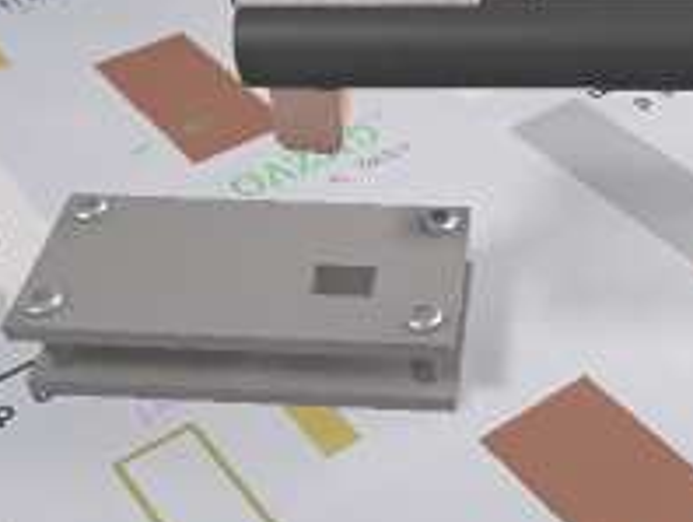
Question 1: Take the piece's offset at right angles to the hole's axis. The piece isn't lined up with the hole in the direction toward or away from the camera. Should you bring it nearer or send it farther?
Nearer
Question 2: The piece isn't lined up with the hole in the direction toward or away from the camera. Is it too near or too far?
Too far
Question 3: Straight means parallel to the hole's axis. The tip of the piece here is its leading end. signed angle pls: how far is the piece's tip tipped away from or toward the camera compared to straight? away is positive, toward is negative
+10°
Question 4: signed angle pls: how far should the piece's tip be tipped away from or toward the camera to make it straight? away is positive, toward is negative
-10°
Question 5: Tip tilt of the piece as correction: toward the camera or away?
As correction, the tip should be tilted 10° toward the camera.
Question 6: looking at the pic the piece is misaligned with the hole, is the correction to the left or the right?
to the right
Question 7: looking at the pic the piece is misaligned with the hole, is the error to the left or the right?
to the left
